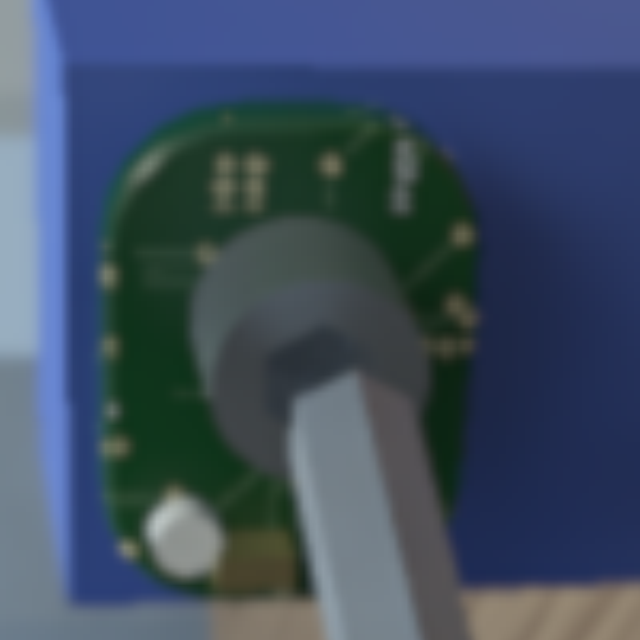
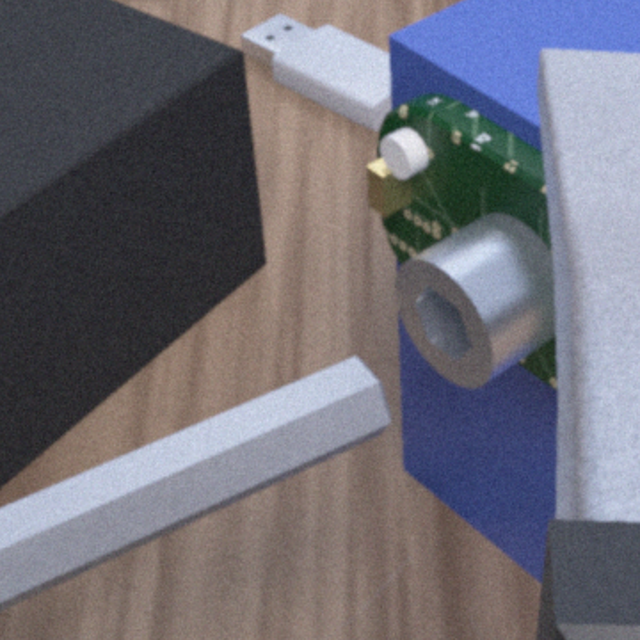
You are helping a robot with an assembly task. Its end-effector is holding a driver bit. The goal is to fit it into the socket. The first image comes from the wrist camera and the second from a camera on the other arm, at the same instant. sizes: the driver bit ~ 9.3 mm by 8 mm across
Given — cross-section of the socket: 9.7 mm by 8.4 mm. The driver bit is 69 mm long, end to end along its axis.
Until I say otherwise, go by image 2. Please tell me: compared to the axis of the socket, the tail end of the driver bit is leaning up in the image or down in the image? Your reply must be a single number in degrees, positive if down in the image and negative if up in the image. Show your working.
Tip at (372, 394)
30 mm back along its center line: (104, 513)
If it were straight, that would be at (130, 549)
The difference has a component of 44.0 px up in the image
At about 10.43 px/mm, that's 44.0 / 10.43 = 4.2 mm
Its tail end leans asin(4.2 / 30) = 8° that way, so its tip points down in the image
So: -8

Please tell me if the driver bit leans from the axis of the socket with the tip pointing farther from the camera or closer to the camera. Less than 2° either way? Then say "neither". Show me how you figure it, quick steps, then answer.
If it were straight, the driver bit would be seen about 64° from end-on
It's seen about 69° from end-on
Its tail end leans 69 - 64 = 5° farther from the camera, so its tip points closer to the camera
So: Closer

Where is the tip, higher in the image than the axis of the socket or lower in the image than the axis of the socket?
Lower

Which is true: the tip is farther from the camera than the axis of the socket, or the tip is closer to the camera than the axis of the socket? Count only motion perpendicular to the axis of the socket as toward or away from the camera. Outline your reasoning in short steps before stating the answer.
Image 2: tip at (372, 394), socket at (442, 324)
Image 1: tip at (349, 422), socket at (320, 383)
Let g be the gap along the axis, d the offset away from image 2's camera, and s the offset downward in image 2
s ≈ 2.3 mm
In image 2 it looks 10.3 mm out along the axis: 0.87 g + 0.49 d = 10.3
In image 1 it looks 0.9 mm across the axis (right is positive): 0.51 d + 0.86 s = 0.9
Solving: g = 13.0 mm, d = -2.1 mm
So: Closer

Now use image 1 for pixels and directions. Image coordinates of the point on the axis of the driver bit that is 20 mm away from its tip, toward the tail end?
(390, 603)

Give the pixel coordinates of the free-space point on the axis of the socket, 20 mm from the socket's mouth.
(368, 508)

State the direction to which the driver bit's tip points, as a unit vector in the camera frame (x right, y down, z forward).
[-0.17, -0.66, 0.73]

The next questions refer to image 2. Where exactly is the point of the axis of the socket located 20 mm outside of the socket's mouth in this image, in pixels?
(302, 412)

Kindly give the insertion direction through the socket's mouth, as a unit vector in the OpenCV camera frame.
[0.70, -0.44, 0.56]

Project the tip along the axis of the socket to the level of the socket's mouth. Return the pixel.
(461, 336)

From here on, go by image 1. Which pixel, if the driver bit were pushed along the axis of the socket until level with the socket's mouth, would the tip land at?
(319, 344)
